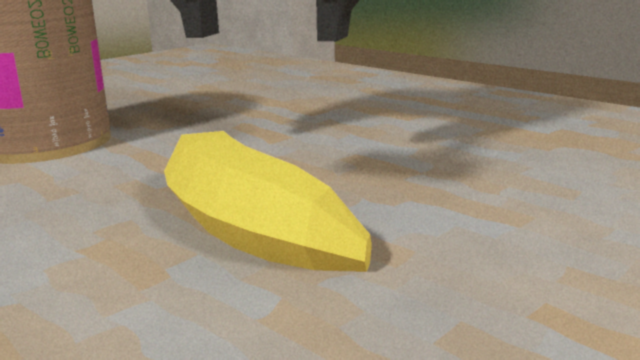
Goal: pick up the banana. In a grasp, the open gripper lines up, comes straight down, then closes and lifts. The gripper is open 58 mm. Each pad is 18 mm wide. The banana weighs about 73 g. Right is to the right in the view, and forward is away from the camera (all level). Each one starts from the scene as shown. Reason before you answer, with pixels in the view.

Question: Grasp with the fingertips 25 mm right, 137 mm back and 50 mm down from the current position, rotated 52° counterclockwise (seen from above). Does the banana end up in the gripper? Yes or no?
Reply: Open fingertips: [233, 290] and [394, 239]
Their height above the table: 11 mm
Way in: clear.
The fingers overlap it by 6 mm from their tips.
They meet a corner or a slope.
That's too steep for friction to hold.
Answer: No

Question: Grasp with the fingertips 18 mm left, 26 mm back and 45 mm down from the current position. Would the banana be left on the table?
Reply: Open fingertips: [173, 140] and [286, 150]
Their height above the table: 15 mm
Way in: clear.
The fingers overlap it by 4 mm from their tips.
They meet a corner or a slope.
That's too steep for friction to hold.
Answer: Yes

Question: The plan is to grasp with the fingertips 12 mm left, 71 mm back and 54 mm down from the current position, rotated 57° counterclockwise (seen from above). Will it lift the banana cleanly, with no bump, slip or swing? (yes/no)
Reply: Open fingertips: [161, 217] and [287, 181]
Their height above the table: 7 mm
Way in: clear.
The fingers overlap it by 24 mm from their tips.
Width at the pads: 39 mm
Once gripped, the pads press on it about 5° from head-on.
Weight: about 73 g
Center of mass: [238, 189], 14 mm horizontally from the middle of where it's gripped
The pads can hold that.
Answer: yes

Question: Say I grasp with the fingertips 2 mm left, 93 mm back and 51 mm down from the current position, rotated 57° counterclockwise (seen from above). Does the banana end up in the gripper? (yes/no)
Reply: Open fingertips: [176, 235] and [311, 194]
Their height above the table: 9 mm
Way in: clear.
The fingers overlap it by 22 mm from their tips.
Width at the pads: 36 mm
Once gripped, the pads press on it about 5° from head-on.
Weight: about 73 g
Center of mass: [238, 189], 14 mm horizontally from the middle of where it's gripped
The pads can hold that.
Answer: yes
